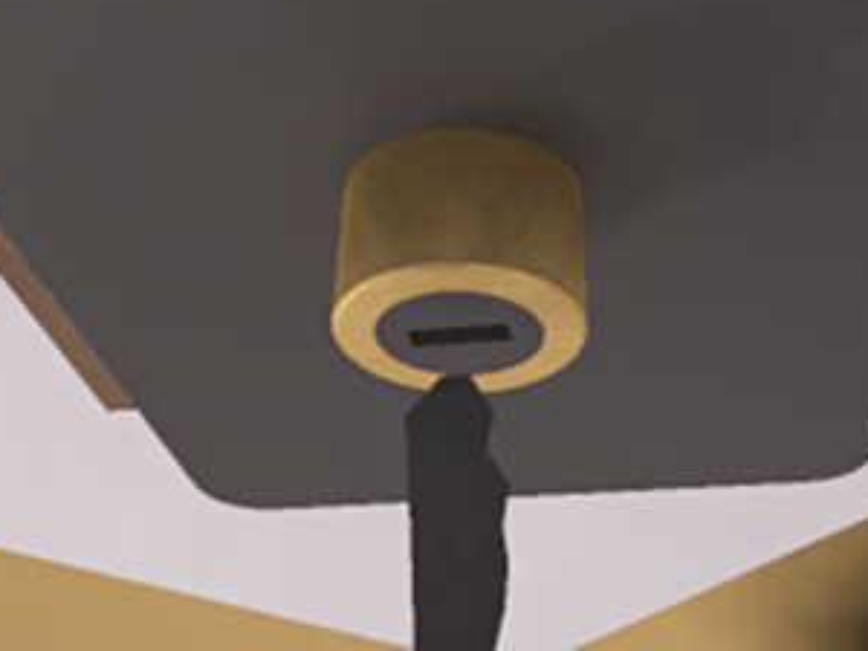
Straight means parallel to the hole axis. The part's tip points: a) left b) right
a

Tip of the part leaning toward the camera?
Yes

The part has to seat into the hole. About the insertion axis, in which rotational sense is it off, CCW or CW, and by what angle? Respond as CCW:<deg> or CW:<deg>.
CW:10

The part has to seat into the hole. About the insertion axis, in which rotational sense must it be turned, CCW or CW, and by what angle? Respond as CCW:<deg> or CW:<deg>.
CCW:10
